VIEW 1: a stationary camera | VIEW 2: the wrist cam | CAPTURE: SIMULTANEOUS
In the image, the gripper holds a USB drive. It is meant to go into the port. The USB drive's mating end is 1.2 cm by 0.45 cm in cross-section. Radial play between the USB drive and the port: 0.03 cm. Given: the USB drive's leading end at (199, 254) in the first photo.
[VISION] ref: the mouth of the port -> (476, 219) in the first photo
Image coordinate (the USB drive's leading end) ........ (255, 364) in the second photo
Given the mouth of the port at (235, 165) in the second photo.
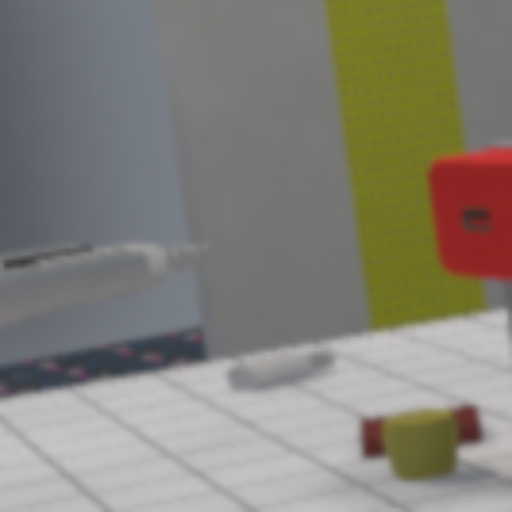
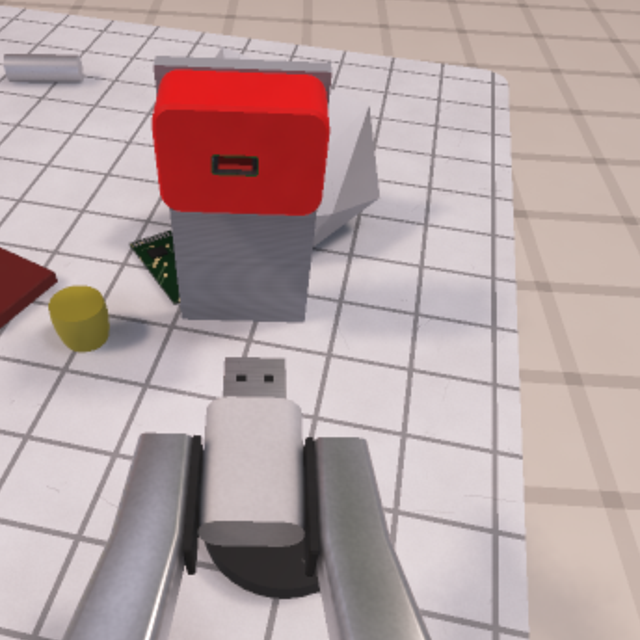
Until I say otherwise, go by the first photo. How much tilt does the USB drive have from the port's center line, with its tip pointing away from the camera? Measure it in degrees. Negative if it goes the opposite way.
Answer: 0
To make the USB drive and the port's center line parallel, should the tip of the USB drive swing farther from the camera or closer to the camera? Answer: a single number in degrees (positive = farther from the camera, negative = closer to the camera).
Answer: 0
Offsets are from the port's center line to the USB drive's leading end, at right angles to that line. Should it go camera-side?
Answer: No.
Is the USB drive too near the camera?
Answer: Yes
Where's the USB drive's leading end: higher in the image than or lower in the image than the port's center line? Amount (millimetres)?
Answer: 4 mm higher
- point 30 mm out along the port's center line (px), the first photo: (375, 238)
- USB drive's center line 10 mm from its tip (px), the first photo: (159, 261)
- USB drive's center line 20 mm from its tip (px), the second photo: (253, 446)
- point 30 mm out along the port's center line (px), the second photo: (230, 230)
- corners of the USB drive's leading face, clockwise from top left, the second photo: (224, 355), (285, 357), (284, 372), (225, 371)
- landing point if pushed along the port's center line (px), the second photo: (260, 149)
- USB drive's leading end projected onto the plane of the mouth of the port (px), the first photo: (488, 201)
